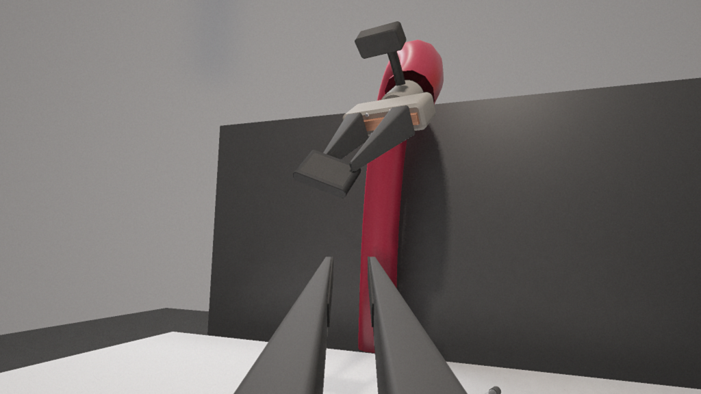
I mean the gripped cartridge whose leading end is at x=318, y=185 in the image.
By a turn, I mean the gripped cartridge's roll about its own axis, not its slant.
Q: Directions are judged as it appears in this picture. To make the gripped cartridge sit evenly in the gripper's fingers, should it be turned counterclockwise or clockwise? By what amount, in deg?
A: counterclockwise, 30°
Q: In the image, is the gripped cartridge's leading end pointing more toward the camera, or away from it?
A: toward
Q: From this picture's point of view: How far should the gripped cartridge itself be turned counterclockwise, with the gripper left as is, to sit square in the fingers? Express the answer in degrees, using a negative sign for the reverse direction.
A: 30
